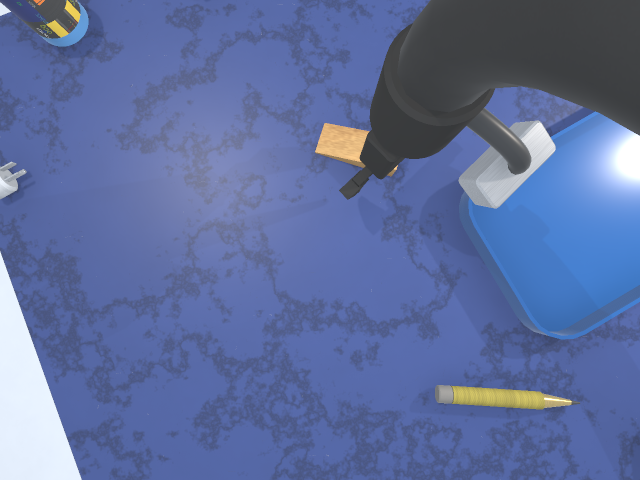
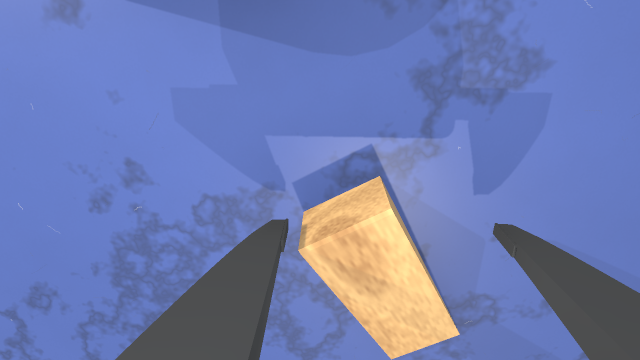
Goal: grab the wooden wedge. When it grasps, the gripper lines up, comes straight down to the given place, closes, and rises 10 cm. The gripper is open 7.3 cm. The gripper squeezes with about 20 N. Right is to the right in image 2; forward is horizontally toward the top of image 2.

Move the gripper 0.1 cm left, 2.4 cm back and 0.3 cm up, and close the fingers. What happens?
It slips out of the fingers as they lift.

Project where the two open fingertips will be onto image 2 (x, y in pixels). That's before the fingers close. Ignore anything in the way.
(285, 284) and (481, 289)

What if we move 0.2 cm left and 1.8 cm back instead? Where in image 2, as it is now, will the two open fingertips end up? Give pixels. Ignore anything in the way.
(285, 266) and (480, 271)
